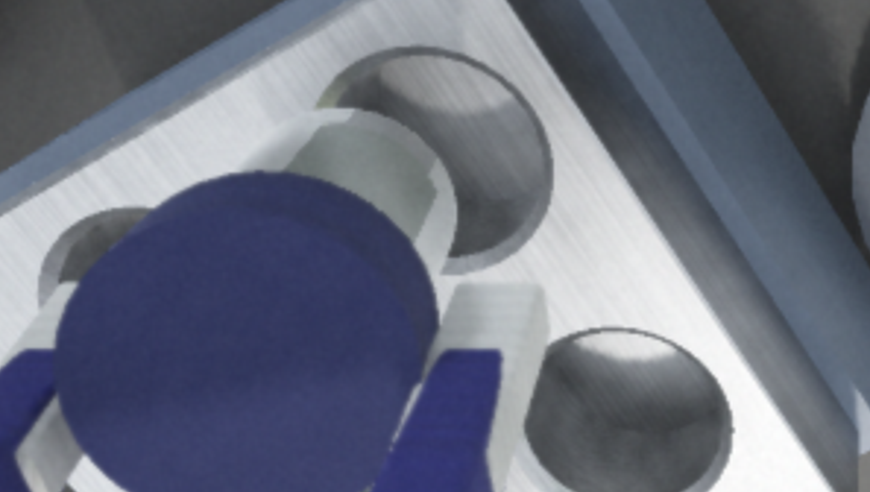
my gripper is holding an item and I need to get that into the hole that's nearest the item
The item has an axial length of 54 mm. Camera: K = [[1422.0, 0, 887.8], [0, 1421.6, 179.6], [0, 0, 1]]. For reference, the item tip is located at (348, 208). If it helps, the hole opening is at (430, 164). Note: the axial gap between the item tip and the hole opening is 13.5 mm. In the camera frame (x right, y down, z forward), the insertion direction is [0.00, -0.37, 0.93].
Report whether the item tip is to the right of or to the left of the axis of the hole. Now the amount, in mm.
7 mm left
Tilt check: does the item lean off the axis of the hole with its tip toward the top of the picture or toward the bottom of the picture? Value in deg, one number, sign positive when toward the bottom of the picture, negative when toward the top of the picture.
5
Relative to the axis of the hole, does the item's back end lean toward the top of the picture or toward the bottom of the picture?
Up
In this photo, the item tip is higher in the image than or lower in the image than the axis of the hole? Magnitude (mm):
1 mm lower
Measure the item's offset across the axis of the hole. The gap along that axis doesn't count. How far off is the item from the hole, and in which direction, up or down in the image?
1 mm down
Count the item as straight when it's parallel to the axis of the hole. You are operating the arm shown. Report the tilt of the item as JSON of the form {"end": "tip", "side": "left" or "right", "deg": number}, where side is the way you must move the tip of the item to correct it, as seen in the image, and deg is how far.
{"end": "tip", "side": "right", "deg": 10}
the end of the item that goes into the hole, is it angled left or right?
left
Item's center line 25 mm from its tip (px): (307, 272)
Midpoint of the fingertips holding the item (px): (308, 307)
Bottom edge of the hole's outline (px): (443, 263)
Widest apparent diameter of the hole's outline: 225 px
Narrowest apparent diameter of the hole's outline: 195 px
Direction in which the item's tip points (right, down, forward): [-0.17, -0.28, 0.94]
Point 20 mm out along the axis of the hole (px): (384, 219)
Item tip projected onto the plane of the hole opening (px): (381, 171)
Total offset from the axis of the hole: 7 mm
